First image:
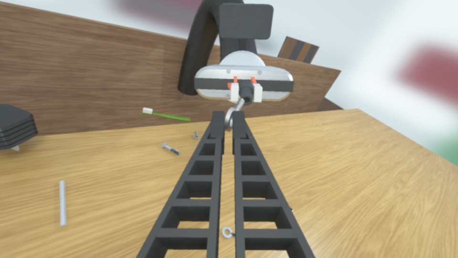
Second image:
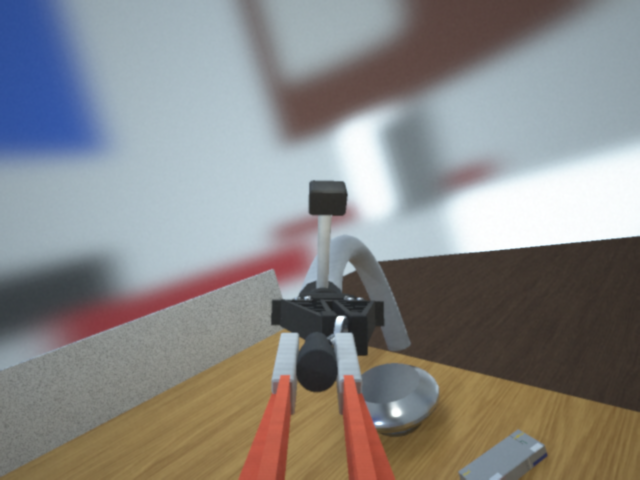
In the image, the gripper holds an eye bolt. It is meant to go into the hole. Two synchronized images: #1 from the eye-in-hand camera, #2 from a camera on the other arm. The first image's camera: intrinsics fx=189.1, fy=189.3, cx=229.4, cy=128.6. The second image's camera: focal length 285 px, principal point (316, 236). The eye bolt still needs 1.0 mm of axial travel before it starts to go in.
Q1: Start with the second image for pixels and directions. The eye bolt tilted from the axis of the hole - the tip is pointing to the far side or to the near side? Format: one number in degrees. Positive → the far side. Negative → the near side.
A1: -9
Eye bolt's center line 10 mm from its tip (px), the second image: (334, 340)
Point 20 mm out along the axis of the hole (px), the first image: (247, 114)
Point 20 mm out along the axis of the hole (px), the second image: (316, 330)
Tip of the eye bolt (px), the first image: (241, 100)

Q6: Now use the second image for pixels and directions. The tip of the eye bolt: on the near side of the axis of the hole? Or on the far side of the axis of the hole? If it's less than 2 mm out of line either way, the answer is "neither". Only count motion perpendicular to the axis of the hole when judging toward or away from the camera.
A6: neither
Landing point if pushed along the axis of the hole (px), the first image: (241, 100)

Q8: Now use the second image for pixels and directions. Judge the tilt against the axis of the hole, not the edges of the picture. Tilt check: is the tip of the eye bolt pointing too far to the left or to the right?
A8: left
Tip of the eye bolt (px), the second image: (326, 344)
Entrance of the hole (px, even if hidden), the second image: (316, 344)
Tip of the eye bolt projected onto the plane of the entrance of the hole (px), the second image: (326, 345)
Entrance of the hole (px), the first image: (246, 100)

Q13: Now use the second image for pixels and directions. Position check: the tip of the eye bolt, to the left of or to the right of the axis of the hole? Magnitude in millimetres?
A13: 3.8 mm right

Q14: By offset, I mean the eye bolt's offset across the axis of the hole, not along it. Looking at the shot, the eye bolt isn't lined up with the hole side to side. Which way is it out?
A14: Right
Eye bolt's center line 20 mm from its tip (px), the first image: (232, 116)
